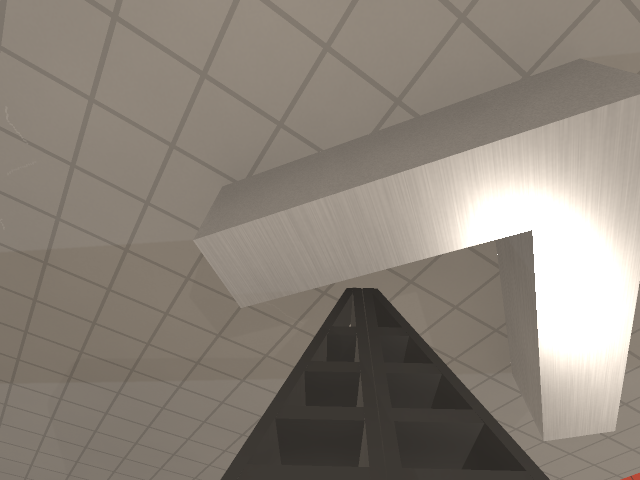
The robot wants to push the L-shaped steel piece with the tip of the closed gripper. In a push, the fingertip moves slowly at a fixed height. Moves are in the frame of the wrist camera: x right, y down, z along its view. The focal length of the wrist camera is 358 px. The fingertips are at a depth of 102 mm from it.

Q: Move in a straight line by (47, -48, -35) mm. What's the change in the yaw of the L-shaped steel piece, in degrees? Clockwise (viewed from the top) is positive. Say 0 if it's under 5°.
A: 32

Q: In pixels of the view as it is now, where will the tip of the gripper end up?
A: (628, 84)

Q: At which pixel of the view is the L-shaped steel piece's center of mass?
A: (489, 262)

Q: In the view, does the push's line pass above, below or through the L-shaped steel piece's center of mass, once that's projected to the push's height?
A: Above it
